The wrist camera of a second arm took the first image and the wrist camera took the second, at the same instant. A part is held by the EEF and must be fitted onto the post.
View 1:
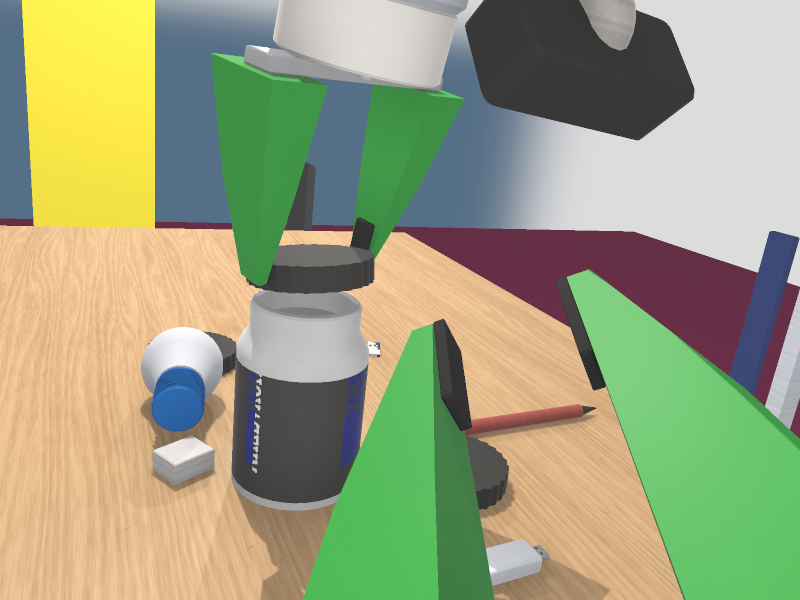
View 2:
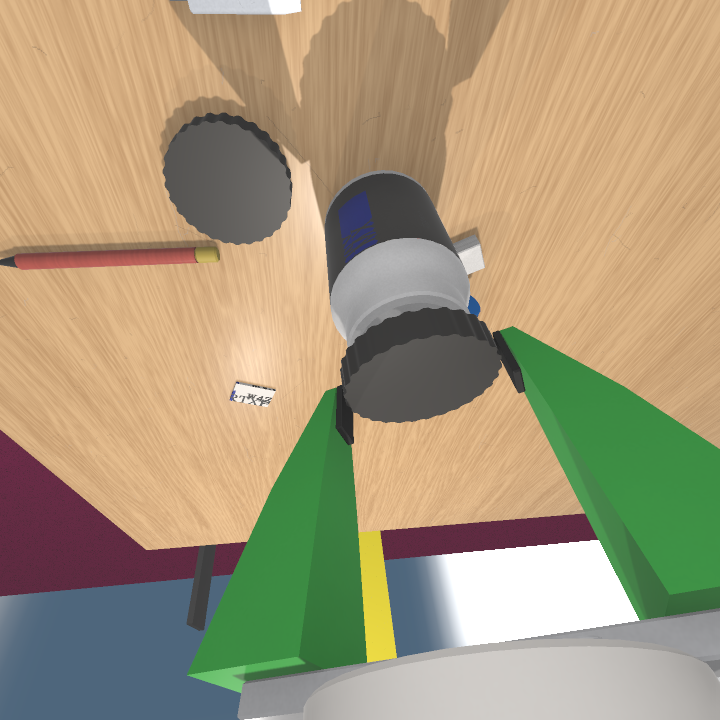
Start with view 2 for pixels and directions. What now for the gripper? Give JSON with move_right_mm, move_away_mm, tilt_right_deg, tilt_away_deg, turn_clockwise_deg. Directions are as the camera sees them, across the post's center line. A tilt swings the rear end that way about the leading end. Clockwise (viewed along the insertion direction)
{"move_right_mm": 0.0, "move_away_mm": 1.7, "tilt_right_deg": -1, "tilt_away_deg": -6, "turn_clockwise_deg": 0}
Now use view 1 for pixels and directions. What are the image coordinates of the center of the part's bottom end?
[311, 279]
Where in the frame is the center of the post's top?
[307, 300]
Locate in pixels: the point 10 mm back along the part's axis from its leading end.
[310, 257]
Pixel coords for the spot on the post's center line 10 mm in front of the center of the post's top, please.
[308, 279]
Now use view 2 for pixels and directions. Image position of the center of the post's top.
[410, 343]
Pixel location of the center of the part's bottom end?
[415, 360]
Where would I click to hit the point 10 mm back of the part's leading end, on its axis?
[421, 382]
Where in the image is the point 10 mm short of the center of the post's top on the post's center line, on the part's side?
[415, 362]
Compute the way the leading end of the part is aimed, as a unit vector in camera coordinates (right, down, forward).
[-0.15, -0.80, 0.58]
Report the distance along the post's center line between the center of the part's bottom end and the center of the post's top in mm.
11 mm
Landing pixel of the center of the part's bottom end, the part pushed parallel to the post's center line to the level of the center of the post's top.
[409, 340]
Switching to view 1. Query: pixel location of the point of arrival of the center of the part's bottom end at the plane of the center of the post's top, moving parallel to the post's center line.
[309, 301]
